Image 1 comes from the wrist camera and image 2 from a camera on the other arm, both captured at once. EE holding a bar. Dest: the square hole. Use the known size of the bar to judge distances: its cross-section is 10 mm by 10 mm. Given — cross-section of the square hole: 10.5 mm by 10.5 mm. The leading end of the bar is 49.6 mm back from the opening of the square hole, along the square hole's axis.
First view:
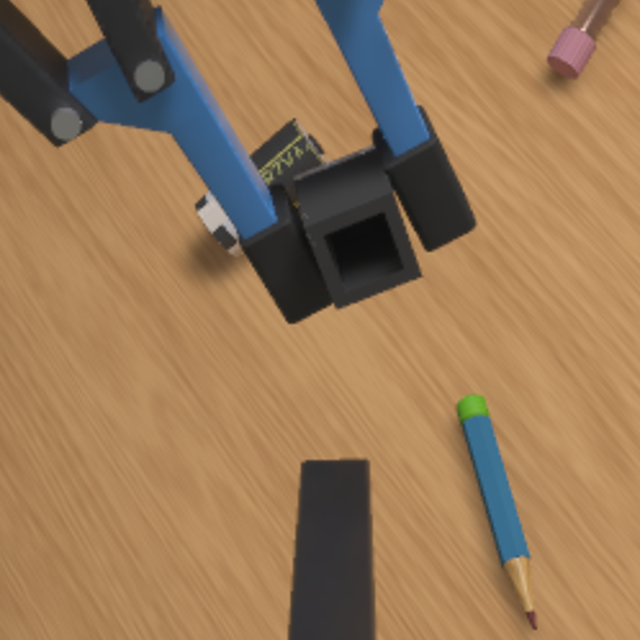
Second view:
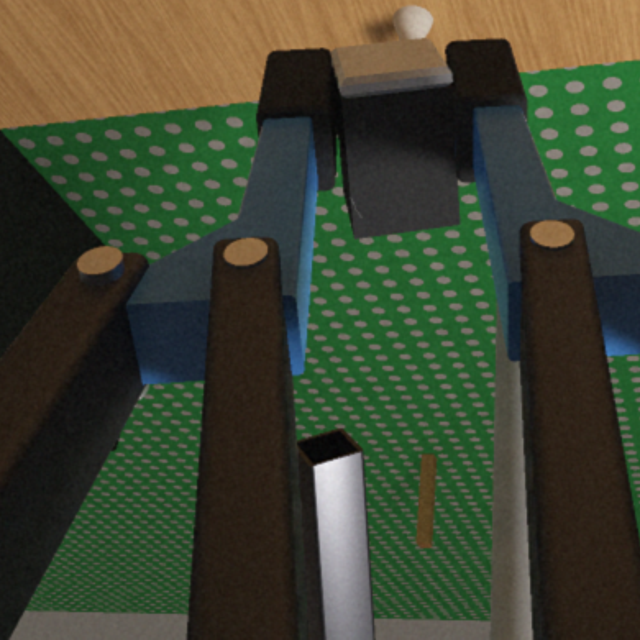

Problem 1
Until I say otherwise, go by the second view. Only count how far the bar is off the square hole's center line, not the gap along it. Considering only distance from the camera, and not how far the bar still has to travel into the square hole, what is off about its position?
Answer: It is too far from the camera
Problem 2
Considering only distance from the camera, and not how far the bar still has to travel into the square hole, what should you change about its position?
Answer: Move it closer to the camera
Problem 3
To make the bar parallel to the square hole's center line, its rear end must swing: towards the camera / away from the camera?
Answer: away
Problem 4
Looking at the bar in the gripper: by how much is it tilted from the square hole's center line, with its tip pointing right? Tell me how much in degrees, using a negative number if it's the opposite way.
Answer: 1.6
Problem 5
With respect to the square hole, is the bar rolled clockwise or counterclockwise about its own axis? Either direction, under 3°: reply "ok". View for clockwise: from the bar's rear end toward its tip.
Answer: clockwise
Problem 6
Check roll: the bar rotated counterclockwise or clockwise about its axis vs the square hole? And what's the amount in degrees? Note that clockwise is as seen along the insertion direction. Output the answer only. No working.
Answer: 18.3° clockwise
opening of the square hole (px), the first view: (364, 252)
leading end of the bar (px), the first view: (336, 492)
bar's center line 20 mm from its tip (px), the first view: (335, 544)
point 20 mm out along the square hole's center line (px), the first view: (379, 303)
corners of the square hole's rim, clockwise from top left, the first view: (323, 235), (384, 211), (404, 269), (345, 292)
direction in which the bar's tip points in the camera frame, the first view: [0.02, -0.48, 0.88]
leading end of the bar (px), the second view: (326, 446)
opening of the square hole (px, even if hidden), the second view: (399, 208)
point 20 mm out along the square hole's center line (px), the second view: (408, 323)
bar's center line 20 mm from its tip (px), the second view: (334, 554)
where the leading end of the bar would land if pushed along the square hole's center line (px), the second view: (298, 188)
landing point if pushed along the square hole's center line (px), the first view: (306, 343)
